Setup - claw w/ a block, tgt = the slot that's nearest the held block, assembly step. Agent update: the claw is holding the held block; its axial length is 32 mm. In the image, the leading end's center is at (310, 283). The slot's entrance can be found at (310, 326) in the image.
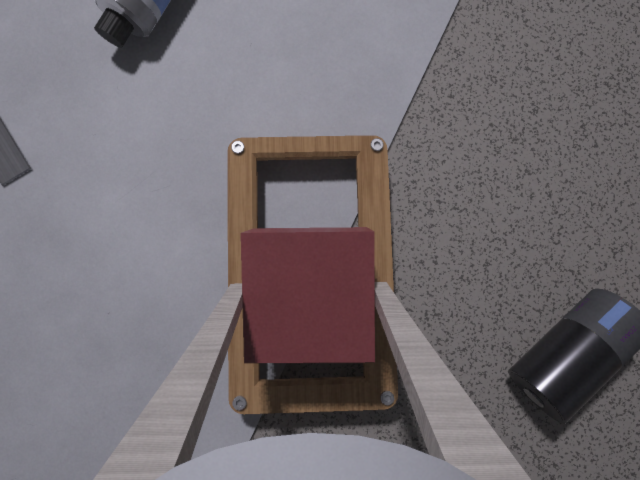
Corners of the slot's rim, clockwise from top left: (256, 274), (361, 272), (365, 379), (258, 382)
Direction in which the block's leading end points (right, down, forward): [0.01, -0.08, 1.00]

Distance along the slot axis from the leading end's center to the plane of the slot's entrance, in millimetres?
Can't tell exactly from nearly end-on: probably 0 to 23 mm. A side view would help.
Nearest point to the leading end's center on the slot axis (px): (310, 329)
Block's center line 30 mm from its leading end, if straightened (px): (311, 282)
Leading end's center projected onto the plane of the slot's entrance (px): (310, 284)

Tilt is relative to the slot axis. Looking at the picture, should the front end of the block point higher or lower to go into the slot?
lower

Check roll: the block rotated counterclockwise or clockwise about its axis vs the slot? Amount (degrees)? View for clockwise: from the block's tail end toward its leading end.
Clockwise, 1 degree

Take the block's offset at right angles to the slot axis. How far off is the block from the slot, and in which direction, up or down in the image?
20.5 mm up
